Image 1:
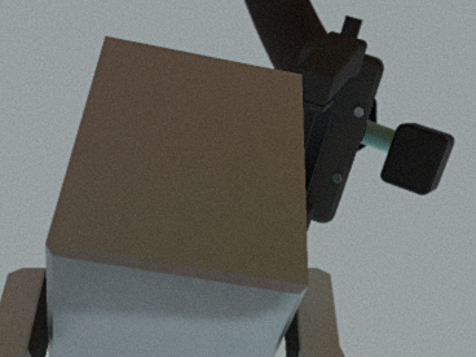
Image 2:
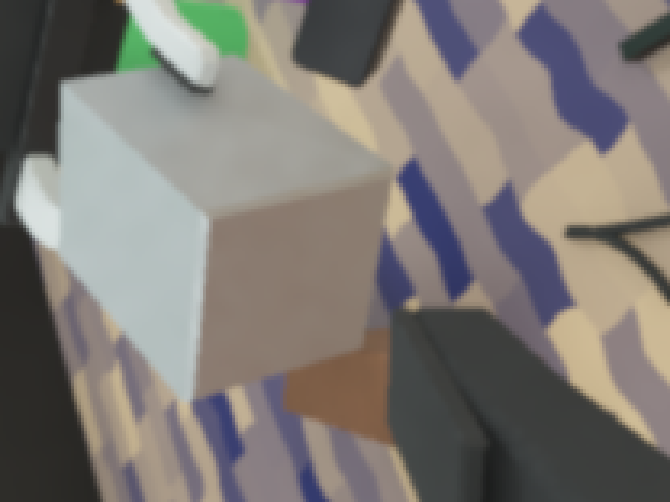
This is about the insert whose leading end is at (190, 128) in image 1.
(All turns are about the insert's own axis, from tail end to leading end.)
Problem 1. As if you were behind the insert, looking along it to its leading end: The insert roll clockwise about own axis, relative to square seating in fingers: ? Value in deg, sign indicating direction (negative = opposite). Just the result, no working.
+11

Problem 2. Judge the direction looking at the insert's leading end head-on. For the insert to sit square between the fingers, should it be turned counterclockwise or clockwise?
Clockwise

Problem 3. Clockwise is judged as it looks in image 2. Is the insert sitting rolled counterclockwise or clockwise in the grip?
Counterclockwise
